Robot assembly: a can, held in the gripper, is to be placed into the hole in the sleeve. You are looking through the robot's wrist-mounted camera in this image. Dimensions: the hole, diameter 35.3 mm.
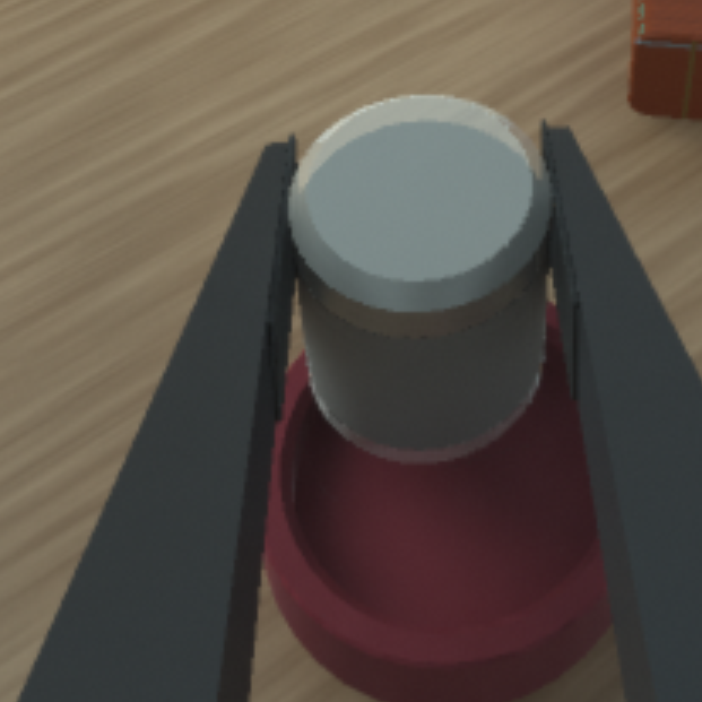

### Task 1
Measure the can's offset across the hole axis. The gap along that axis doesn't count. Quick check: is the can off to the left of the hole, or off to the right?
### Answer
It's off to the left.
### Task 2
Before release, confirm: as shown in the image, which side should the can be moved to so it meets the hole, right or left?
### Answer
Right
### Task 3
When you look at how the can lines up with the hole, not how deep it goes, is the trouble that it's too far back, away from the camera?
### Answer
Yes
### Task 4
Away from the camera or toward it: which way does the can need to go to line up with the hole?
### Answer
toward
